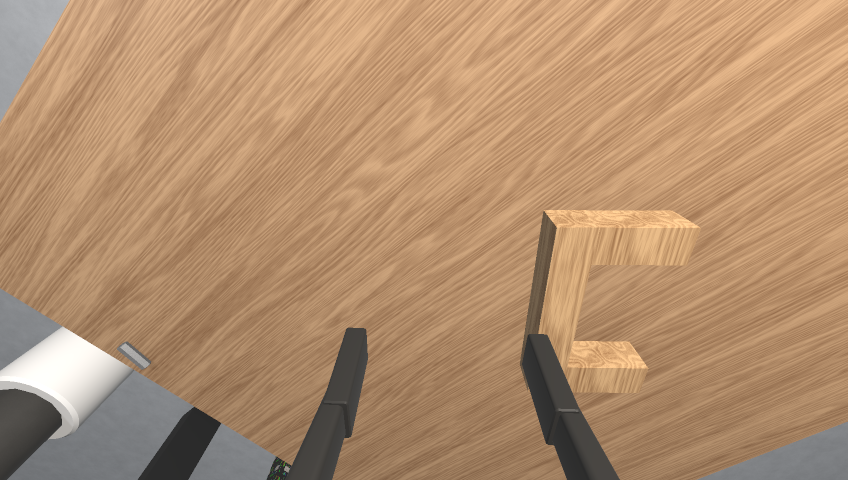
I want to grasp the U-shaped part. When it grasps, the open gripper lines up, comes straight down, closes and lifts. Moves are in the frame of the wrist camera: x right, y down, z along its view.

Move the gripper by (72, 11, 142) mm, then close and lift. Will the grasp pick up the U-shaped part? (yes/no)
no

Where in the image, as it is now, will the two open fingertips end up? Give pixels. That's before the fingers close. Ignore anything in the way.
(483, 306) and (563, 308)

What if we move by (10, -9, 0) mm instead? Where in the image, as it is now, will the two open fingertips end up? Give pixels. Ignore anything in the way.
(391, 321) and (548, 327)

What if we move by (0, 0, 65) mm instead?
(384, 312) and (493, 315)

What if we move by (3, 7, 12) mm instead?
(378, 352) and (523, 357)

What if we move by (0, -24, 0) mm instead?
(367, 286) and (524, 291)

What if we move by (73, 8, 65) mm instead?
(507, 326) and (616, 329)

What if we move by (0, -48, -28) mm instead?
(353, 225) and (548, 231)

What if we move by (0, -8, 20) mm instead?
(374, 314) and (512, 319)

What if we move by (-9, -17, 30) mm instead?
(358, 292) and (488, 296)
